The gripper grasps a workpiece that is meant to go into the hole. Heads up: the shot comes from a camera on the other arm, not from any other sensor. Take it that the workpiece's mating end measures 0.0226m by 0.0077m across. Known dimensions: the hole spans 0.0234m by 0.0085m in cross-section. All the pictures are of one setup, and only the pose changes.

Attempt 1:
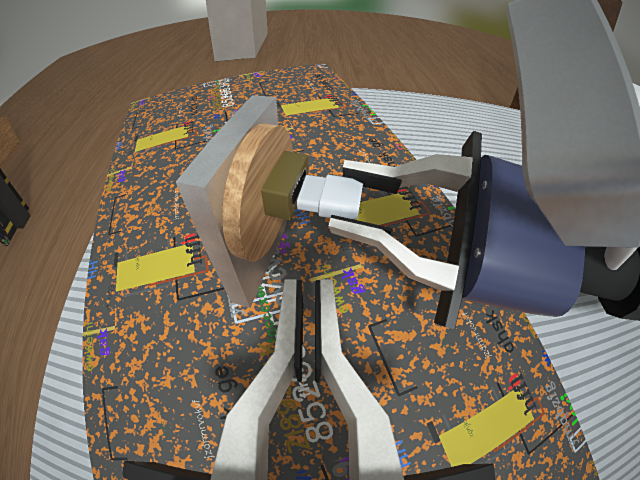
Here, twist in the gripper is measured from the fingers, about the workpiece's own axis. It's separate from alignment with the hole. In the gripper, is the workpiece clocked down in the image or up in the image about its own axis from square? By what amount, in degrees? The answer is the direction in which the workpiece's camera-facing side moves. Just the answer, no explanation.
Up, 29°
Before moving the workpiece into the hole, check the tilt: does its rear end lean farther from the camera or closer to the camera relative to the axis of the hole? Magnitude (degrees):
Farther, 3°
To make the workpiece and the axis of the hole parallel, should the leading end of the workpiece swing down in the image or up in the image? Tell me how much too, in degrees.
Up, 3°
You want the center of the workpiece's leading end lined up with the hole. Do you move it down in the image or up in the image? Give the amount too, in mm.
Up, 2 mm
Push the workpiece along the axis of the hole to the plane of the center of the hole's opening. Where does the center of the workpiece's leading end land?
(298, 190)

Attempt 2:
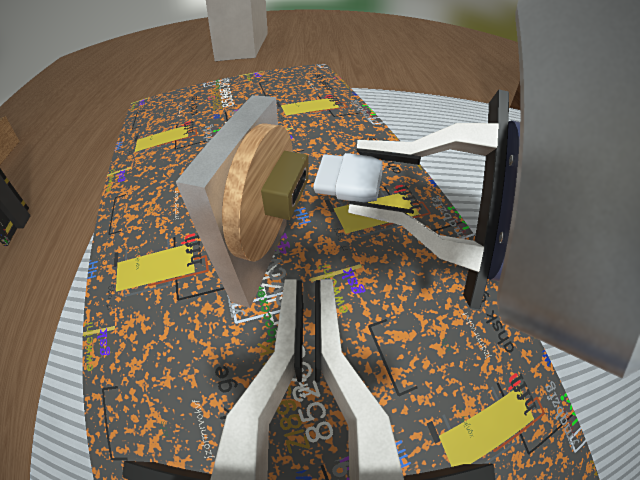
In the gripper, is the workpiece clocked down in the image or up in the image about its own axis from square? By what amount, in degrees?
Up, 30°
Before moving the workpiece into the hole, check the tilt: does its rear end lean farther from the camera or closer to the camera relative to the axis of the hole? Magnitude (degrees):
Closer, 7°
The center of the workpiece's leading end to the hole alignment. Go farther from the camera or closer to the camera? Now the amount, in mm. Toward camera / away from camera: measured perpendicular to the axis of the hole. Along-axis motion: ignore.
Farther, 1 mm
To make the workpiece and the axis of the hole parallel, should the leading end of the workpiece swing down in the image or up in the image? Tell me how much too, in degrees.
Up, 4°
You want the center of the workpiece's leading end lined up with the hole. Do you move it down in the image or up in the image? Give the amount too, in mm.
Down, 9 mm
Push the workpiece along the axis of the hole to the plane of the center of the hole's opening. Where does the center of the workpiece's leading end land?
(302, 169)

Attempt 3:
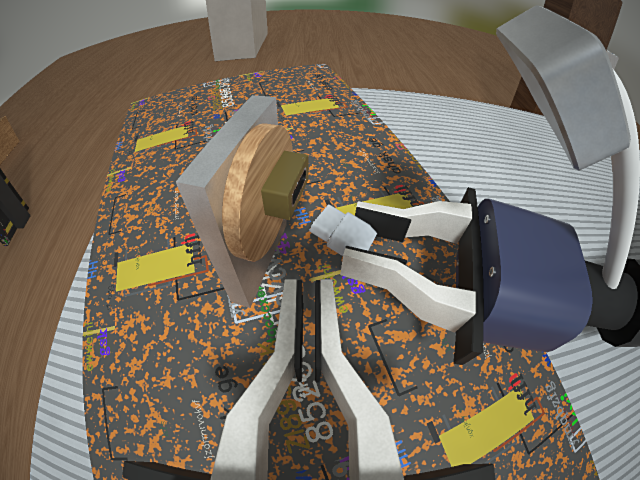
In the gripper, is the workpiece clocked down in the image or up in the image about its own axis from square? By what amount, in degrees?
Up, 12°
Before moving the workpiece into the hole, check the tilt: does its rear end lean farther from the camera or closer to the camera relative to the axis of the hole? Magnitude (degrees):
0°
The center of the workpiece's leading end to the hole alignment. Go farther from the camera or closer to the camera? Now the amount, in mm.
Closer, 5 mm
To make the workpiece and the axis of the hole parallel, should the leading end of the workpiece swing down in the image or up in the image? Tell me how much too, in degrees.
Down, 18°
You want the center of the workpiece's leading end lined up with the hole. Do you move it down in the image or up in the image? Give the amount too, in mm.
Up, 14 mm
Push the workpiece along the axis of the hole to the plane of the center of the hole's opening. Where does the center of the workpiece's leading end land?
(296, 212)
